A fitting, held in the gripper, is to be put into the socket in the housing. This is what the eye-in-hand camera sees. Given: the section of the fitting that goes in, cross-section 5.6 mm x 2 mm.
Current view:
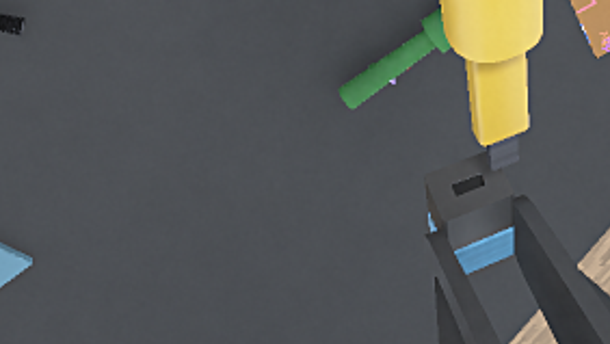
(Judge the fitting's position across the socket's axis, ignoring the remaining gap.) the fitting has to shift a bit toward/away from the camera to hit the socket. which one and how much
away, 1.6 mm
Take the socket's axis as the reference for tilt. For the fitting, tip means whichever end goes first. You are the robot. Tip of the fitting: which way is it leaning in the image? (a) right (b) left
a
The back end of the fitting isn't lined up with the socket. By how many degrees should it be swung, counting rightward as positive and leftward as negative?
+2°
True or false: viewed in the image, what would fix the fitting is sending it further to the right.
False
